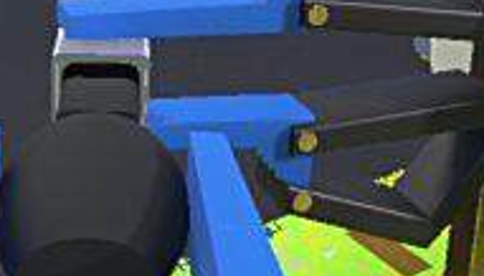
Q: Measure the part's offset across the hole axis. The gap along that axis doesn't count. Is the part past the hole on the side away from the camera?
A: No
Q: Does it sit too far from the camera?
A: No.
